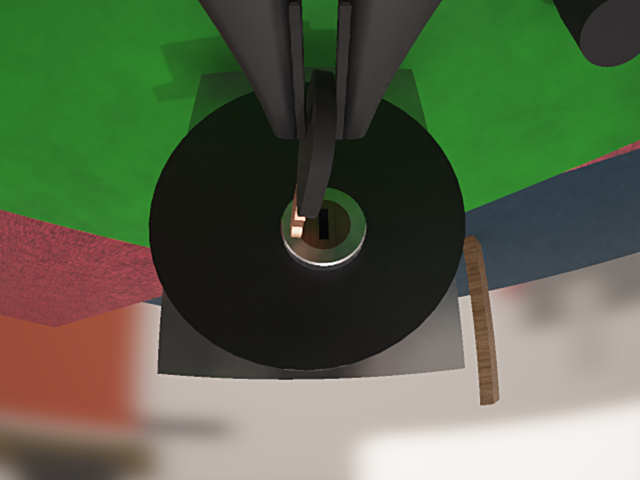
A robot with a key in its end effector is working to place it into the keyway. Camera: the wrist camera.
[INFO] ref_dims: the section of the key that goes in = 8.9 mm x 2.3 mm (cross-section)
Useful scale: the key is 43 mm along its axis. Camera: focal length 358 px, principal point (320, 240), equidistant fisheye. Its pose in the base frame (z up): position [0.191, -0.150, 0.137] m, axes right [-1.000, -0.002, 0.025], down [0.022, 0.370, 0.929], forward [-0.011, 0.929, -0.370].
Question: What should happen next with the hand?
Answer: Tilt the key's rear end 10° left and 7° towards the camera, pivoting on its tip. Move the key 7.6 mm right and 3.0 mm away from the camera. Then slide it straight in.
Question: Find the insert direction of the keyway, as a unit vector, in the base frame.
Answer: [0.00, 1.00, 0.00]
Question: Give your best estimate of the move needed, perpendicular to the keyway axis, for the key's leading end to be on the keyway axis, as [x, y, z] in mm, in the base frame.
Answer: [-7.5, 0.0, -3.3]
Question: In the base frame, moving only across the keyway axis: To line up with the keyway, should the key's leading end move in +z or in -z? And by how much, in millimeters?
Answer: -z, 3.3 mm
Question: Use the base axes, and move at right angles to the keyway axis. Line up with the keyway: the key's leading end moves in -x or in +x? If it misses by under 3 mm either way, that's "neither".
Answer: -x
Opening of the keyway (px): (323, 223)
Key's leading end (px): (294, 227)
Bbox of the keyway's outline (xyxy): [318, 208, 329, 239]
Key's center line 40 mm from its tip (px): (322, 105)
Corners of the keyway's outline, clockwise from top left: (318, 208), (327, 208), (329, 239), (319, 239)
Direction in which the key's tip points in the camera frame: [-0.17, 0.49, 0.86]
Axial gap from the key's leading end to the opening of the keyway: 5.1 mm
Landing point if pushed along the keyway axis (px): (296, 235)
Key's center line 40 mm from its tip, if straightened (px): (279, 126)
